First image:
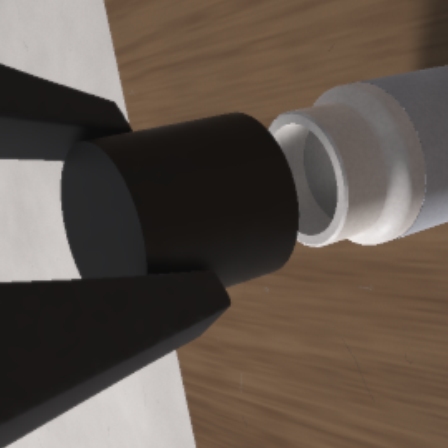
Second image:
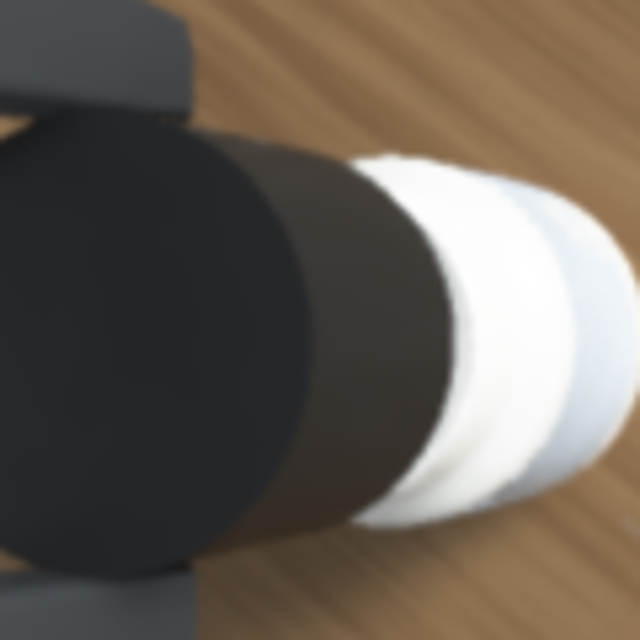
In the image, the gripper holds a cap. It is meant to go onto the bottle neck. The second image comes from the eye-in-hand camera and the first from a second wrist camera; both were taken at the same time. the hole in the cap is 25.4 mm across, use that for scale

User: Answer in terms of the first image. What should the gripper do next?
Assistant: It's lined up and straight, so slide it straight on.
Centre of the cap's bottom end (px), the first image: (248, 193)
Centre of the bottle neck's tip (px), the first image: (300, 180)
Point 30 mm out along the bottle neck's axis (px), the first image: (152, 218)
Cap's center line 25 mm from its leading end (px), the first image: (116, 227)
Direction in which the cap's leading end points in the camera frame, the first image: [0.78, -0.22, 0.58]
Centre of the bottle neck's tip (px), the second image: (328, 341)
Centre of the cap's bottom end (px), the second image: (272, 342)
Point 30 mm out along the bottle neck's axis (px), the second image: (158, 343)
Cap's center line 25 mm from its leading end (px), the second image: (114, 343)
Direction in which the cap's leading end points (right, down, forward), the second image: [0.29, 0.01, 0.96]
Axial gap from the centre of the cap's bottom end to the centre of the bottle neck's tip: 11.2 mm
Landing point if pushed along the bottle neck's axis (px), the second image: (328, 341)
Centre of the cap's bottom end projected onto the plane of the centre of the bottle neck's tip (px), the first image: (300, 180)
